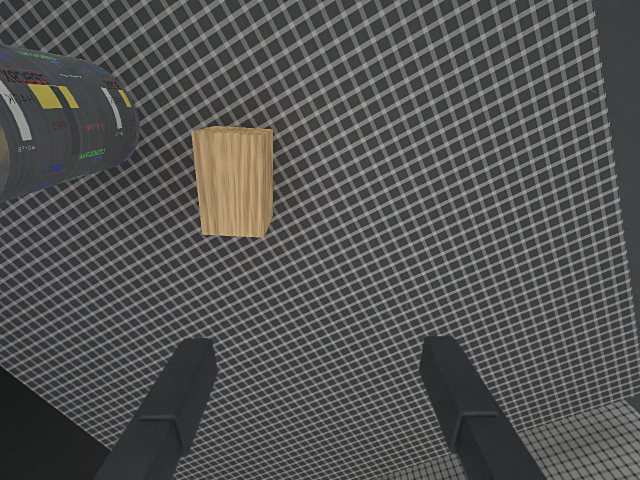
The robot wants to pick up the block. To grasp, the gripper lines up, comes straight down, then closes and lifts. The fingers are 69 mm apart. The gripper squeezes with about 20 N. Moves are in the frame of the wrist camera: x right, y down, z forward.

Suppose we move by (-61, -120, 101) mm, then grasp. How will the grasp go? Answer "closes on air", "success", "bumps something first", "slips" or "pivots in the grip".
slips

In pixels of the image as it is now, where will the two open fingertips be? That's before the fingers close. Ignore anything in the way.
(176, 118) and (279, 117)

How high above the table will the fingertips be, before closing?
20 mm

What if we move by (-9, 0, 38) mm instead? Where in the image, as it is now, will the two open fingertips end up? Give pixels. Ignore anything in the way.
(225, 324) and (374, 323)

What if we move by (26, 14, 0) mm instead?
(292, 399) and (496, 396)

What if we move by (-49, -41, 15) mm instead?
(102, 234) and (281, 232)

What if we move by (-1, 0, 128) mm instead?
(272, 291) and (363, 290)

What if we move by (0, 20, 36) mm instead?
(243, 369) and (394, 367)

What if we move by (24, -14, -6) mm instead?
(286, 319) and (502, 317)

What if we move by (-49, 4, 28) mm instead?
(123, 340) and (285, 338)
